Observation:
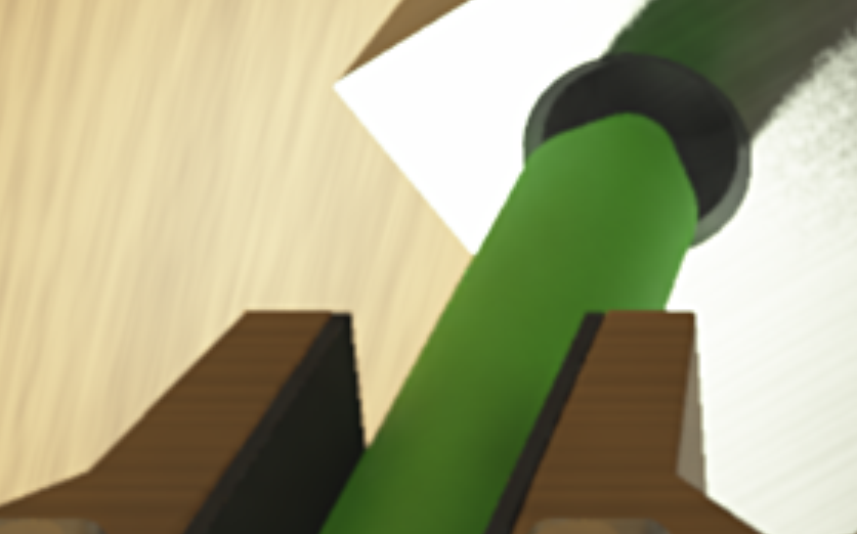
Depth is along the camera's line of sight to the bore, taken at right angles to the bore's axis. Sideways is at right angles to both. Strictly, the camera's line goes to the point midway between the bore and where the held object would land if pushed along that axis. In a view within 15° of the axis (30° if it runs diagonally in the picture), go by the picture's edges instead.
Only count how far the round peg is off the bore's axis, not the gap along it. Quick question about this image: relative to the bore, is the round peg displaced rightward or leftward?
It's displaced leftward.
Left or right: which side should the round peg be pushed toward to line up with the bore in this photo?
right
